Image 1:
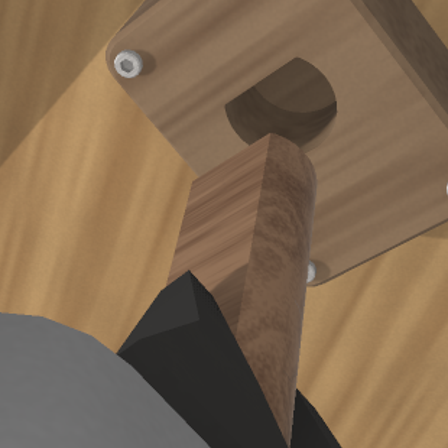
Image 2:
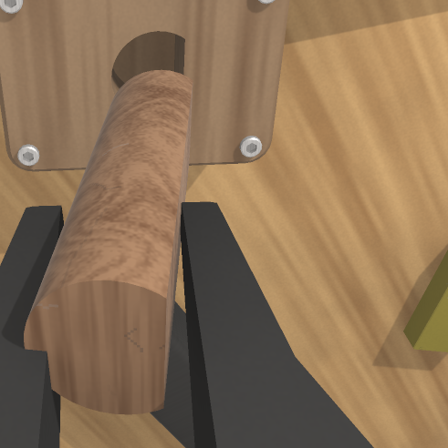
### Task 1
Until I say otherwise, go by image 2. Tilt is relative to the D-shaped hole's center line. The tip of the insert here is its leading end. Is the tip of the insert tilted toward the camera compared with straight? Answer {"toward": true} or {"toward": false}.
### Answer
{"toward": false}
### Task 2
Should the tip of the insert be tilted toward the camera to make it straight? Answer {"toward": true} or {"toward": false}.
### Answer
{"toward": true}
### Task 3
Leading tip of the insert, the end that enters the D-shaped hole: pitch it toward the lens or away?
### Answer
Toward the lens
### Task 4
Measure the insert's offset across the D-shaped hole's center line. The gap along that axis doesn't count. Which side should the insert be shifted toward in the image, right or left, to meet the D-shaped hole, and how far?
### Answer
Right, 1.3 mm
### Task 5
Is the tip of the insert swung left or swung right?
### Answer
It's swung right.
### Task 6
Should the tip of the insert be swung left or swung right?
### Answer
It should be swung left.
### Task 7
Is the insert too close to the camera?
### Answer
Yes.
